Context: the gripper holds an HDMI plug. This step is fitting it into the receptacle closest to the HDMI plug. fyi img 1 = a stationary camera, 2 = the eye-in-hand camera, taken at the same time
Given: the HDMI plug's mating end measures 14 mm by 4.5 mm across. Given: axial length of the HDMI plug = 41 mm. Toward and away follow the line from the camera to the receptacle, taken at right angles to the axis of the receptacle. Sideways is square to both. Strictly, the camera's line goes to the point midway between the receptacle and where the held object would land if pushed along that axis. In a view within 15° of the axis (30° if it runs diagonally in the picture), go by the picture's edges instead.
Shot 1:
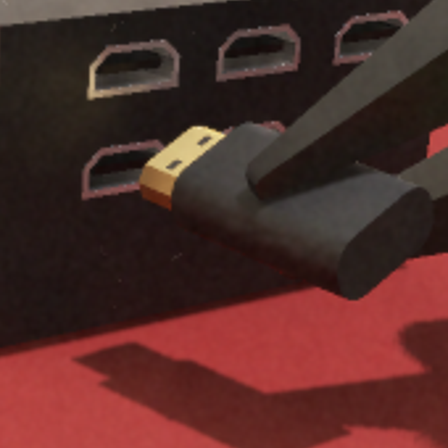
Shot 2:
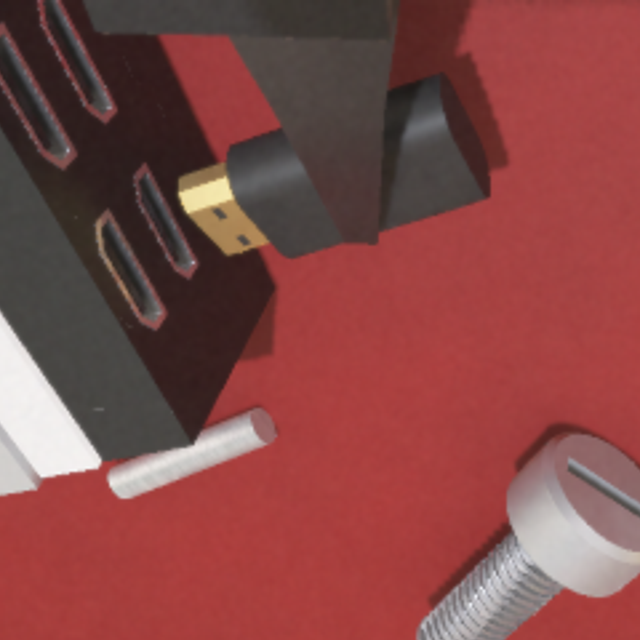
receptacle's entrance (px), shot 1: (127, 167)
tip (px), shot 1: (172, 157)
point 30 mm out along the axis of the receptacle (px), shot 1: (267, 224)
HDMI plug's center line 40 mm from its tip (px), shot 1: (382, 242)
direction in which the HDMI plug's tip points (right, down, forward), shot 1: [-0.65, -0.40, 0.64]
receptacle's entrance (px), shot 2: (164, 226)
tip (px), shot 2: (206, 222)
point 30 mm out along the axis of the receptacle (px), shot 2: (345, 181)
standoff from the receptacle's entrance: 9.0 mm
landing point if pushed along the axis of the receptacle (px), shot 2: (154, 235)
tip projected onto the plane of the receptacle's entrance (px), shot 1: (132, 141)
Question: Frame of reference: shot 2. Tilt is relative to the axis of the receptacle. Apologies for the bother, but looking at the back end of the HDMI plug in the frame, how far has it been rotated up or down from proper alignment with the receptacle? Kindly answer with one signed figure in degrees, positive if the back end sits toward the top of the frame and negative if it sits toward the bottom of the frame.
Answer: +3°
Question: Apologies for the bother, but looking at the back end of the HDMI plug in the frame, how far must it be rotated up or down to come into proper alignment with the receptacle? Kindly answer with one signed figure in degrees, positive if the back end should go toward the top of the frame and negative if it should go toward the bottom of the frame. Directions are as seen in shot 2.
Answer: -3°
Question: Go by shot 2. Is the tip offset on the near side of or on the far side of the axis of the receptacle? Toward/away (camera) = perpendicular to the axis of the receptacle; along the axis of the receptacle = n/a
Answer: near side
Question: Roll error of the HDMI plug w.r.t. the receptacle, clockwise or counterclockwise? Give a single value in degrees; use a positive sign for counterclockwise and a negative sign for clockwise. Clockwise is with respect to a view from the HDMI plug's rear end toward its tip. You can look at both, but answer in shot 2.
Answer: 26
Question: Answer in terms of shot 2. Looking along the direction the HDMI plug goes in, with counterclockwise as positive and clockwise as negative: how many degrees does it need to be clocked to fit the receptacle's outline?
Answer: -26°
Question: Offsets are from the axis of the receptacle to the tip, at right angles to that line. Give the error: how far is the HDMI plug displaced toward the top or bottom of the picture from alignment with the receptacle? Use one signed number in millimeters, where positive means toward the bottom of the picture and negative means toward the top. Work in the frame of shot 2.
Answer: +0.9 mm
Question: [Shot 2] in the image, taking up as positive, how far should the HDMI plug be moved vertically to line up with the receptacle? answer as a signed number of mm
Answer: +0.9 mm
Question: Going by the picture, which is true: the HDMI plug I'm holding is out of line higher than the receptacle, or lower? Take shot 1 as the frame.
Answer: higher
